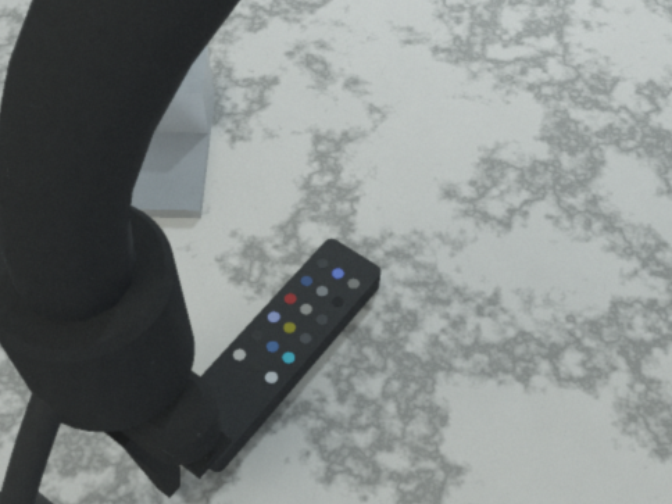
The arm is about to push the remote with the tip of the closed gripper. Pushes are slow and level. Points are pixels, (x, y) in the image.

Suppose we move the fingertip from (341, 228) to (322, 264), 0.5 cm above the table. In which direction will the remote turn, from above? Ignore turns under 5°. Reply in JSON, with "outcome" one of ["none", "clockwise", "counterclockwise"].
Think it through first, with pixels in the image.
In the image, it goes mostly down.
The center of mass is at (277, 348).
The push's line passes through the center of mass.
Pushing down, through the center of mass, slides it with almost no turn.
Answer: {"outcome": "none"}
